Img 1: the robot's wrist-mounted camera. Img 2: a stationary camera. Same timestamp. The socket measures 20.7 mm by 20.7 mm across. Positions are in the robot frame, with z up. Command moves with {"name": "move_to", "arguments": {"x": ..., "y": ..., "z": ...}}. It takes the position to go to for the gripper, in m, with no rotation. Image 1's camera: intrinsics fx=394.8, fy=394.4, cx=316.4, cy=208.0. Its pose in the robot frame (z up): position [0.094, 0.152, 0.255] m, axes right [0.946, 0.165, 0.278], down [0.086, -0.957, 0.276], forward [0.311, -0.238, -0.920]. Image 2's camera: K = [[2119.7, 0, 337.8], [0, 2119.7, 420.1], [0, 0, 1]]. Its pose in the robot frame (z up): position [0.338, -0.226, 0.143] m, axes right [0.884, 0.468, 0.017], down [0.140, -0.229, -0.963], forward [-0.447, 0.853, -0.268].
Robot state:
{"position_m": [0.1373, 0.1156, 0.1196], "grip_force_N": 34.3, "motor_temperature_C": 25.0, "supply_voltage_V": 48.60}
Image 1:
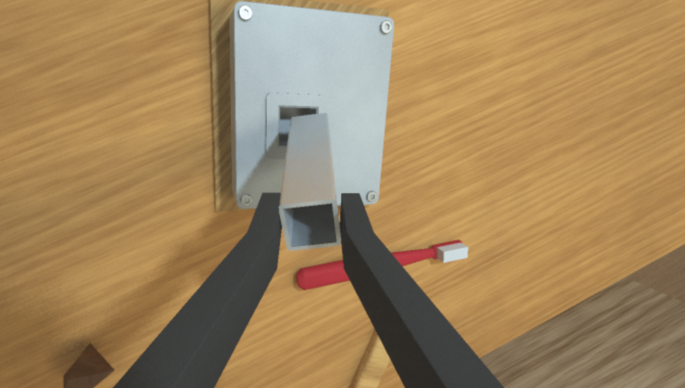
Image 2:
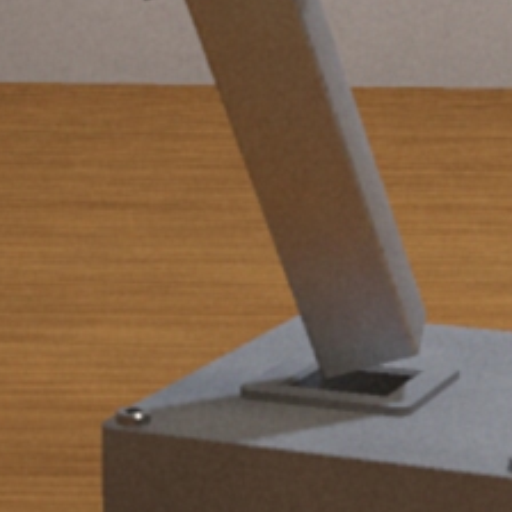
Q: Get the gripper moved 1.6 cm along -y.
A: {"name": "move_to", "arguments": {"x": 0.1373, "y": 0.0996, "z": 0.1196}}
